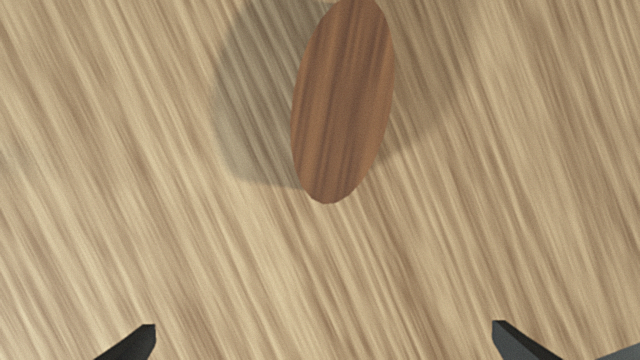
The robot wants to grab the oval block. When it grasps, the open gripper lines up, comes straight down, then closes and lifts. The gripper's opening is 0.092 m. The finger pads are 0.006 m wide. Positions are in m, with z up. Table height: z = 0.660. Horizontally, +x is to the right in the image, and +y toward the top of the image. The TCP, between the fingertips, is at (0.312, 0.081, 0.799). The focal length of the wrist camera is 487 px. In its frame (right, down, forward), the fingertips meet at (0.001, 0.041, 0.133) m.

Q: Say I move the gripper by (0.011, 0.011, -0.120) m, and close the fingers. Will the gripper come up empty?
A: Yes.

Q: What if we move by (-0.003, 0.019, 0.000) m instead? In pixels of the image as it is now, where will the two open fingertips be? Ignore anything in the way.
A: (141, 267) and (483, 263)

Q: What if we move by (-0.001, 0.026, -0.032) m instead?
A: (180, 216) and (457, 212)

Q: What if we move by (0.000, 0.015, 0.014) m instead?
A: (133, 301) and (515, 297)
